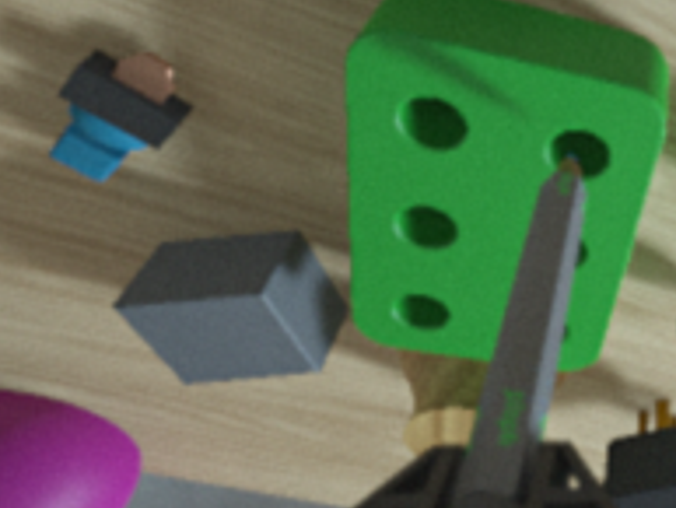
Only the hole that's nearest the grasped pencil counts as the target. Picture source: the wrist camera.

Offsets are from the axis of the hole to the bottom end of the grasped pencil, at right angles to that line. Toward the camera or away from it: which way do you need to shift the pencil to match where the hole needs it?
Away

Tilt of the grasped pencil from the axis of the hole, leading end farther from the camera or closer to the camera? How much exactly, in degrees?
8° farther

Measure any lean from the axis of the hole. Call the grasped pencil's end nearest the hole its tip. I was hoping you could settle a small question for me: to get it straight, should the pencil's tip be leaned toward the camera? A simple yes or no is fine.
Yes

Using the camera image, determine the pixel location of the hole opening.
(578, 155)

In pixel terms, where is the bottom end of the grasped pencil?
(571, 155)

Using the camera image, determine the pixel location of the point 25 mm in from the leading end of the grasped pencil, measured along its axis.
(559, 209)

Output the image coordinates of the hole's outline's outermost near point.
(583, 131)

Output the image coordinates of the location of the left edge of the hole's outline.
(547, 148)

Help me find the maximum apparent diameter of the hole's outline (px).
62

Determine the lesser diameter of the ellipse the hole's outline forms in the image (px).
48

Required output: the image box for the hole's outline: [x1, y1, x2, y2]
[547, 130, 609, 179]

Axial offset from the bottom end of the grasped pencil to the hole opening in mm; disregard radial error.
6 mm

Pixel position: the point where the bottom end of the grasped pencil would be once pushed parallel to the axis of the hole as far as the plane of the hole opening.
(574, 141)

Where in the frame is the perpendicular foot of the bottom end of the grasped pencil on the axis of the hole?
(575, 169)

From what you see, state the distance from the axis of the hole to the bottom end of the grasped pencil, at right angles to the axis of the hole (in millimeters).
4
